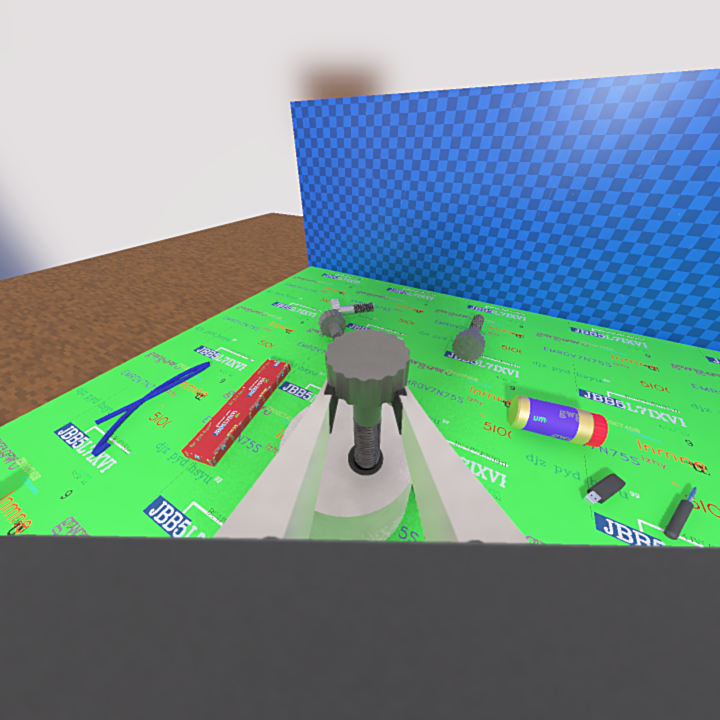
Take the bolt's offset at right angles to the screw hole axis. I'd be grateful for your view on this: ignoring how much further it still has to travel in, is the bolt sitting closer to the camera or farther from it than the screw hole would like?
closer
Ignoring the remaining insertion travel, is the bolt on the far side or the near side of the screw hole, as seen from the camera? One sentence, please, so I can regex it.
It is on the near side.
